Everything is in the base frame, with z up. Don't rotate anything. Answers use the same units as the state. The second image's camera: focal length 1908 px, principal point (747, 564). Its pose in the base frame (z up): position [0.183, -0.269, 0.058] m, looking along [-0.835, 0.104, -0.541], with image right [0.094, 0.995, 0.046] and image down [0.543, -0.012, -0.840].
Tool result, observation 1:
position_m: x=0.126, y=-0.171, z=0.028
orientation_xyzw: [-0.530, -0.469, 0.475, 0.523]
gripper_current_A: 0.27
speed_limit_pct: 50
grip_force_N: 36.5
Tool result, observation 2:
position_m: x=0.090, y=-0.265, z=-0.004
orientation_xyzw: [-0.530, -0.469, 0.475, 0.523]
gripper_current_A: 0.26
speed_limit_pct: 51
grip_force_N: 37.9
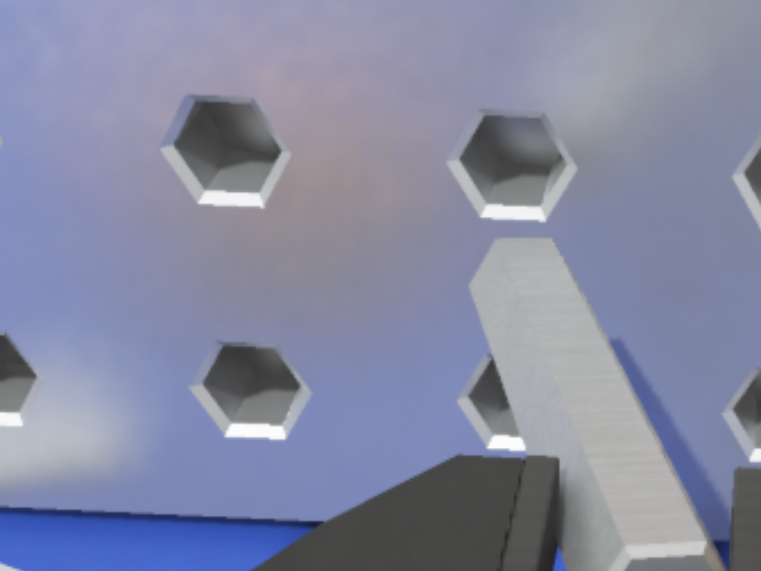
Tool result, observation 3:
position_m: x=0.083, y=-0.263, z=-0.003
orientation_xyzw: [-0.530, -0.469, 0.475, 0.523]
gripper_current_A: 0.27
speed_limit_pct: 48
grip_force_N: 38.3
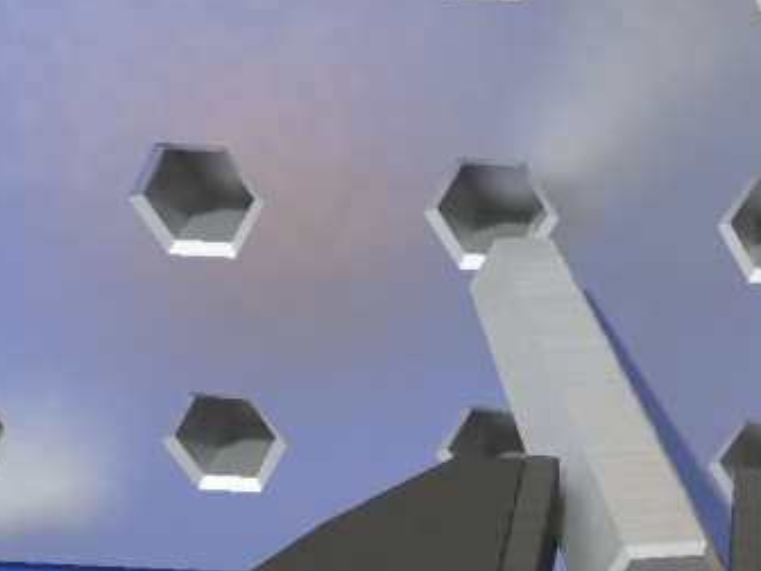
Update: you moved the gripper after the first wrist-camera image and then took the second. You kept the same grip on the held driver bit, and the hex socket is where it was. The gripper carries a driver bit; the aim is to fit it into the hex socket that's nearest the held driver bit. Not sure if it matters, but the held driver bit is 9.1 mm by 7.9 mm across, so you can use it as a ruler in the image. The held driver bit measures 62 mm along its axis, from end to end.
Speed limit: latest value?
48%
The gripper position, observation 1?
x=0.126, y=-0.171, z=0.028
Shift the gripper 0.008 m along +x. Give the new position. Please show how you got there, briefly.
Now at x=0.083, y=-0.263, z=-0.003
Move by x=0.008, y=0.000, z=0.000
x: 0.083 + 0.008 = 0.091
y: -0.263 + 0.000 = -0.263
z: -0.003 + 0.000 = -0.003
Final answer: x=0.091, y=-0.263, z=-0.003
